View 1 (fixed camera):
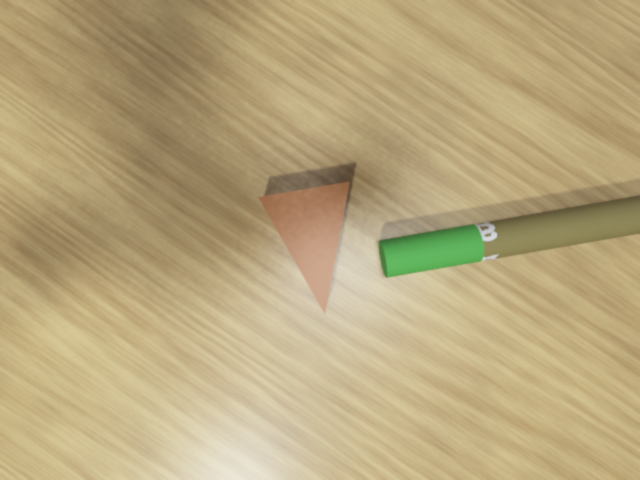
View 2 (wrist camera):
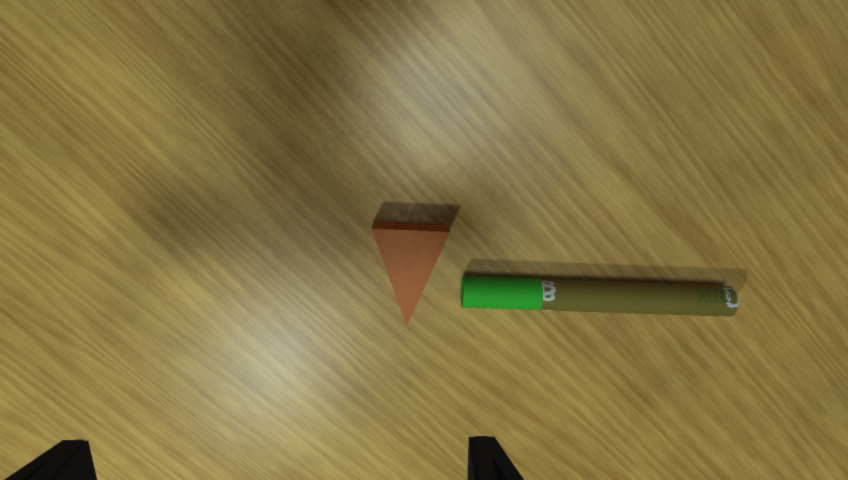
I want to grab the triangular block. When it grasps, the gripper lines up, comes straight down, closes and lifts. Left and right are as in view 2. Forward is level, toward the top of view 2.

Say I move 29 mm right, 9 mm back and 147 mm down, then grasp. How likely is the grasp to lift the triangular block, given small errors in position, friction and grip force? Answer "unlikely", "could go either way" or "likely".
unlikely

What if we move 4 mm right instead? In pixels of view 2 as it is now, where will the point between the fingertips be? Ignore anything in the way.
(299, 466)

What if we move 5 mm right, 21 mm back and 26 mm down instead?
(323, 465)

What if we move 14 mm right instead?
(342, 464)

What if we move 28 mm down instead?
(304, 397)
